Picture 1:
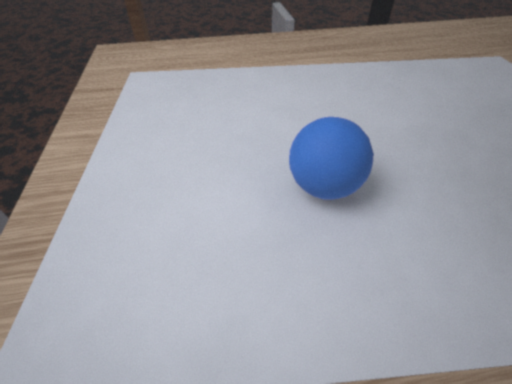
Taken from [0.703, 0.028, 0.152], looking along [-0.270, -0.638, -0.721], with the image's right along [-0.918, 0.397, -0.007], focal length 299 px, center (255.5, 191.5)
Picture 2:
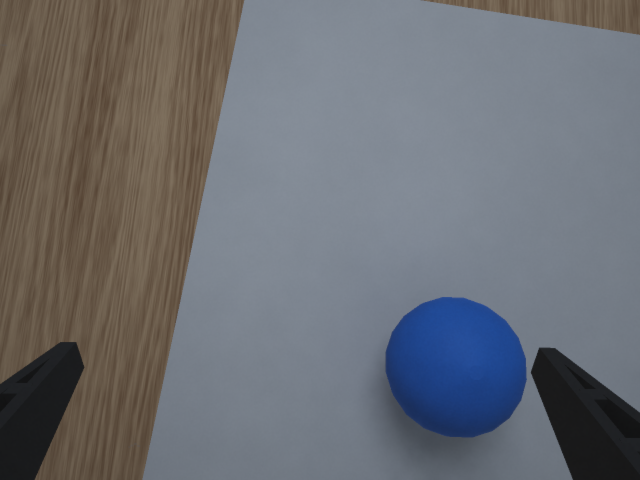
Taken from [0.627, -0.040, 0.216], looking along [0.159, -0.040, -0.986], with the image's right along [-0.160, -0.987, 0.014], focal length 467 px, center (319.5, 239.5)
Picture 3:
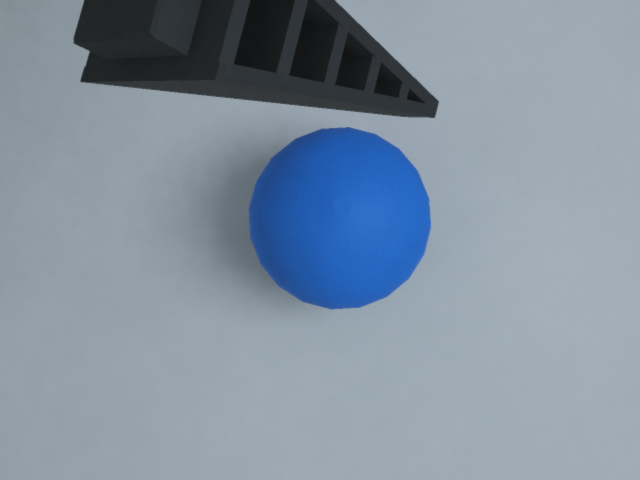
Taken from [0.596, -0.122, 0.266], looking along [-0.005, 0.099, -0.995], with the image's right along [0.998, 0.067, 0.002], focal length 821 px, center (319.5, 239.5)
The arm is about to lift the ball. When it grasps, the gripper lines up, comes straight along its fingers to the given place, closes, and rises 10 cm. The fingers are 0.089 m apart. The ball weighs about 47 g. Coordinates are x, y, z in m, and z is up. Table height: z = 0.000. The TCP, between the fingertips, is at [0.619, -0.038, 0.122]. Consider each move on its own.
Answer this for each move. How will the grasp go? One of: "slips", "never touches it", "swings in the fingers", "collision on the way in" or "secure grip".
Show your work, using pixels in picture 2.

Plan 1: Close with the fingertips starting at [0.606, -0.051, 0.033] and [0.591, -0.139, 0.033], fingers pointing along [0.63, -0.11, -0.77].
Open fingertips: [349, 366] and [582, 369]
Their height above the table: 0.033 m
Way in: clear.
The fingers overlap it by 0.021 m from their tips.
Width at the pads: 0.051 m
Once gripped, the pads press on it about 10° from head-on.
Weight: about 47 g
Center of mass: [453, 364]
The pads can hold that.
Answer: secure grip

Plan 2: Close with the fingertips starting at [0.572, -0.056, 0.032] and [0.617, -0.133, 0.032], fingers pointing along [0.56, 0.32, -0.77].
Open fingertips: [377, 459] and [550, 305]
Their height above the table: 0.032 m
Way in: clear.
The fingers overlap it by 0.018 m from their tips.
Width at the pads: 0.049 m
Once gripped, the pads press on it about 15° from head-on.
Weight: about 47 g
Center of mass: [453, 364]
The pads can hold that.
Answer: secure grip
